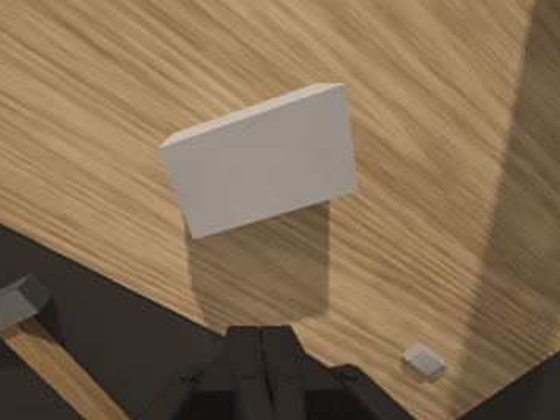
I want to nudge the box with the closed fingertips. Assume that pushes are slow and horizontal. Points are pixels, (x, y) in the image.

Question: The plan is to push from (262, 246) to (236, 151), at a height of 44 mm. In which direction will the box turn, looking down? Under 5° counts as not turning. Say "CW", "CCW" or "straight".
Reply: CW
